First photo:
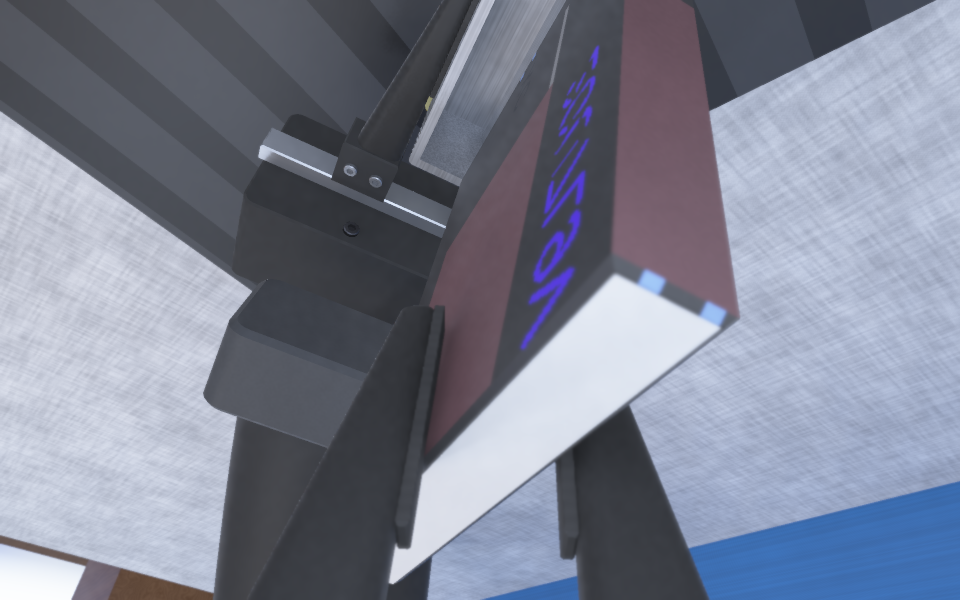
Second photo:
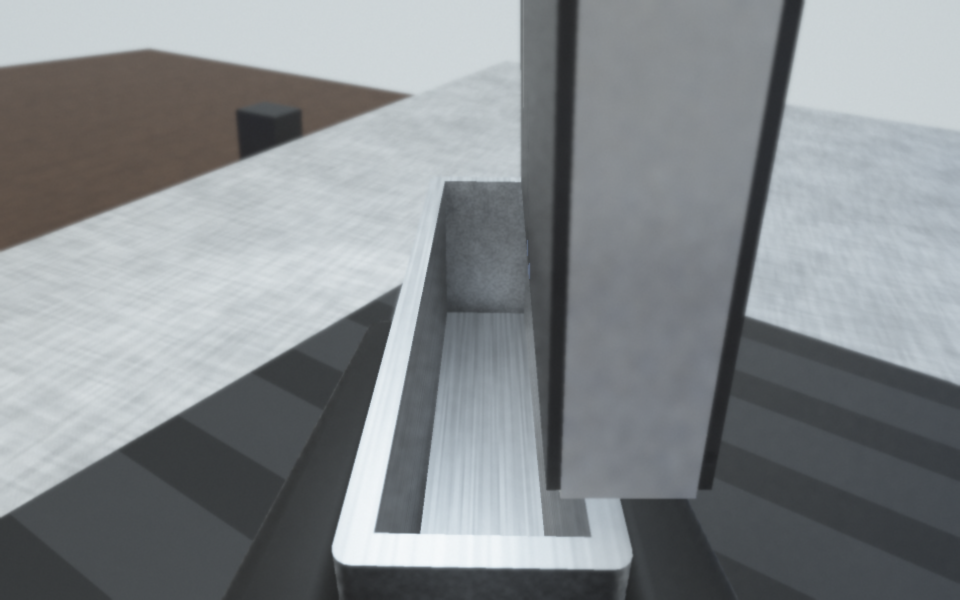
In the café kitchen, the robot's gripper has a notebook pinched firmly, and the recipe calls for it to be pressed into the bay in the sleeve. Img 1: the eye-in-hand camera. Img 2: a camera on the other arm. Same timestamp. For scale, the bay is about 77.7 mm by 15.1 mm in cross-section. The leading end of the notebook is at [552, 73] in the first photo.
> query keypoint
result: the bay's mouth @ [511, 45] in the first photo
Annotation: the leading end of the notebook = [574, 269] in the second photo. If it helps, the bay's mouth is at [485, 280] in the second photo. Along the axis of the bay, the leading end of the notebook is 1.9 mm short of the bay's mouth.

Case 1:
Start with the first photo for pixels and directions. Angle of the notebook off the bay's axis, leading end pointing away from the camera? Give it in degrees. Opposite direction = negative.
1
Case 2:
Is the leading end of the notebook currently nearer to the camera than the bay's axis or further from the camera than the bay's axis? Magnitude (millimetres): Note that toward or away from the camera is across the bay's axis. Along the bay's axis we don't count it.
Further, 4 mm
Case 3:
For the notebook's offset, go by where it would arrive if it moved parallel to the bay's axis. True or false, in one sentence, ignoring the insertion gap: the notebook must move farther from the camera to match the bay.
False, it must not move farther from the camera.
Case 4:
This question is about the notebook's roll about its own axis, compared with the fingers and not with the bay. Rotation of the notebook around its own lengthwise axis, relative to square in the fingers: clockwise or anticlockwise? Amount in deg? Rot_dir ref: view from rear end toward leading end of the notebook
Clockwise, 25°
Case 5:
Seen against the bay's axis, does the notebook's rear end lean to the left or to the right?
Left
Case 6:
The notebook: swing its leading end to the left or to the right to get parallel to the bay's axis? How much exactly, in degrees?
Left, 2°
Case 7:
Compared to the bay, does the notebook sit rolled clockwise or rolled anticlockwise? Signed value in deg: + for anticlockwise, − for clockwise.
-1
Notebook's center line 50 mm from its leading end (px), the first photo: [524, 207]
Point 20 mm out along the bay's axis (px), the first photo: [500, 90]
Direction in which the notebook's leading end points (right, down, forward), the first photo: [0.18, -0.70, 0.69]
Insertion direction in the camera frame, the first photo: [0.14, -0.72, 0.68]
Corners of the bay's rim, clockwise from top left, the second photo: [444, 180], [530, 181], [591, 537], [373, 533]
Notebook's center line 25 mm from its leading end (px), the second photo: [584, 48]
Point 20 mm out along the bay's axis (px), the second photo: [488, 115]
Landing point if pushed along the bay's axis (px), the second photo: [573, 283]
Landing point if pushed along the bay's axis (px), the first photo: [553, 69]
